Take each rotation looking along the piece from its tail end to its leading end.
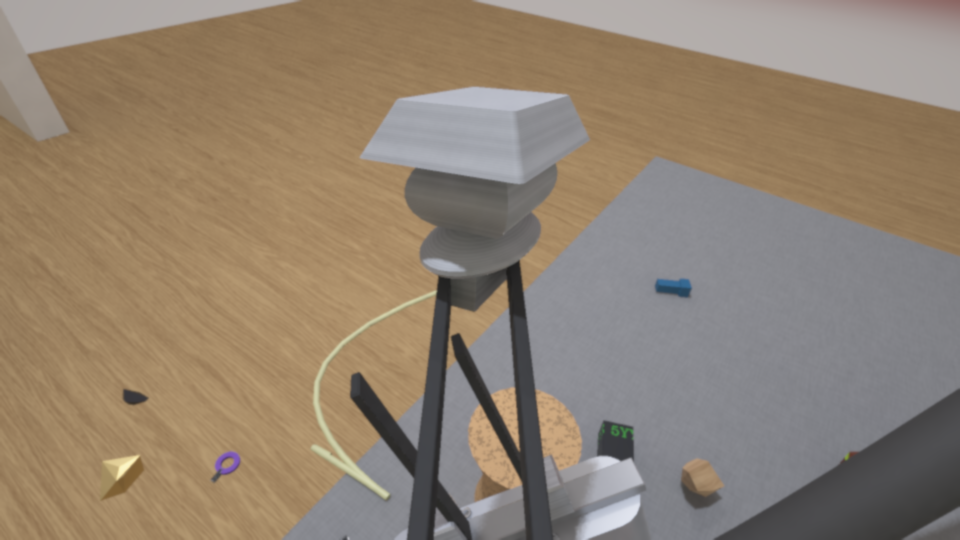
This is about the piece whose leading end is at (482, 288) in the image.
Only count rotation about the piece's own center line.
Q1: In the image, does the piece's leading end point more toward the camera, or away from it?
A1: Away
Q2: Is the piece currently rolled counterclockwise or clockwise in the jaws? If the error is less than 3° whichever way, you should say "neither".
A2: Clockwise
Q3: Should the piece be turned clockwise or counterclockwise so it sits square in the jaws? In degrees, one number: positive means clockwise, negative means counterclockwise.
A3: -25
